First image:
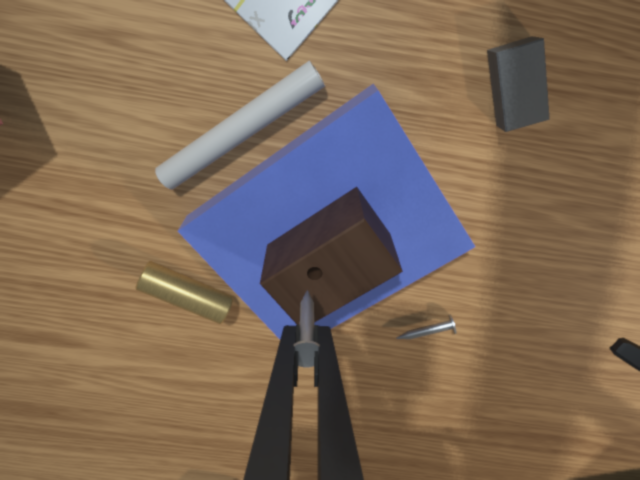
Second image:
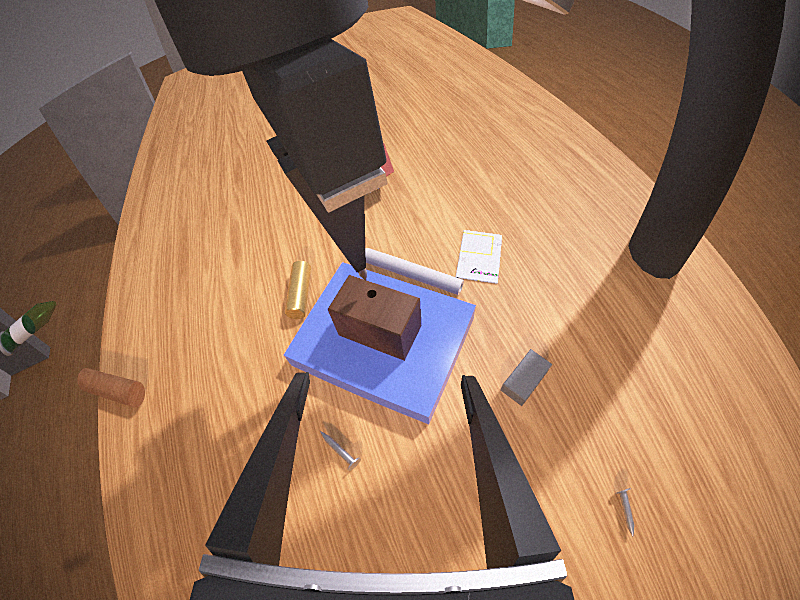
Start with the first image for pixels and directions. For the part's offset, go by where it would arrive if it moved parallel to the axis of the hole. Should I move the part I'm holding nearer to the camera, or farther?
I should move it nearer.
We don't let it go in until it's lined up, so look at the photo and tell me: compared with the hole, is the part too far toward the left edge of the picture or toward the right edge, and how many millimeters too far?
Toward the left edge, 2.8 mm
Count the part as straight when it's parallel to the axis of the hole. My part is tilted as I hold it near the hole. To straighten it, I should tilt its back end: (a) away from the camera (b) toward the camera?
b
